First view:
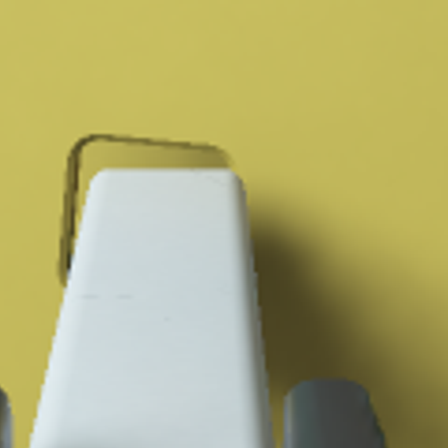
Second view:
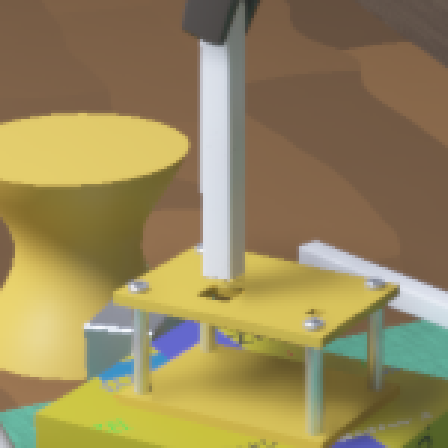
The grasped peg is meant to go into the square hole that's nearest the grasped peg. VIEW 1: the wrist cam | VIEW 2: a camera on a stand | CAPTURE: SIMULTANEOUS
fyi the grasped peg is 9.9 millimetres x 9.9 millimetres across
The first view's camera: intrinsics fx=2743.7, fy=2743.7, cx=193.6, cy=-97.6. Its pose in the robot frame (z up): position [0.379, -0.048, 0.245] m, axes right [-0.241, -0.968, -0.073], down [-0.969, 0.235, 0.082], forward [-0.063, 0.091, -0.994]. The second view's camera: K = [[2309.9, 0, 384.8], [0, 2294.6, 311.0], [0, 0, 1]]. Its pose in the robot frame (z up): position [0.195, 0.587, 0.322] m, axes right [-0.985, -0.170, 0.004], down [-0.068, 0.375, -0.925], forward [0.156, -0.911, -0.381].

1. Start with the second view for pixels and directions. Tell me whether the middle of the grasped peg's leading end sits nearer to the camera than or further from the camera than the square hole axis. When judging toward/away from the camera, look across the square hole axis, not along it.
further

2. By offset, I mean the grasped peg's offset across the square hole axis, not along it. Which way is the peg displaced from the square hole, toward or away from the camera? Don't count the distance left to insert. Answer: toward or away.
away

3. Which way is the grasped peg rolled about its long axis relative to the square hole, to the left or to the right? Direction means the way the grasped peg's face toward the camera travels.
right

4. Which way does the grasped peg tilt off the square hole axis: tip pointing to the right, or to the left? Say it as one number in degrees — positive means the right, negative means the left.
-1

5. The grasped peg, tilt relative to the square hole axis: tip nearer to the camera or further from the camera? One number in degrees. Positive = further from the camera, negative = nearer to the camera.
-4

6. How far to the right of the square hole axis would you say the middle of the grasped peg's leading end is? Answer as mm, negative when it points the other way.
1.1

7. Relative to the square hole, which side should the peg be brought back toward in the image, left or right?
Left
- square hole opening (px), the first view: [147, 224]
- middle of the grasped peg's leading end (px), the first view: [167, 246]
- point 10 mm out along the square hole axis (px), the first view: [133, 256]
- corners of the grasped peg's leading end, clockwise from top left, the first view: [88, 168], [245, 168], [245, 323], [89, 323]
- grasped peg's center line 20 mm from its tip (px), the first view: [163, 313]
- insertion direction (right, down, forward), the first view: [0.07, -0.08, 0.99]
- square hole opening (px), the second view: [221, 292]
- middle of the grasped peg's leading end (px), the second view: [224, 274]
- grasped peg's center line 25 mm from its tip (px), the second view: [223, 192]
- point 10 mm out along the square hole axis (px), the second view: [220, 260]
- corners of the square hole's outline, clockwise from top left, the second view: [196, 294], [215, 283], [244, 289], [226, 301]
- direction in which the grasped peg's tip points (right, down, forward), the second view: [-0.01, 0.95, 0.31]
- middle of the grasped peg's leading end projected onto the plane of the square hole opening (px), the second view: [224, 290]
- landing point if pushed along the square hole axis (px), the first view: [173, 229]
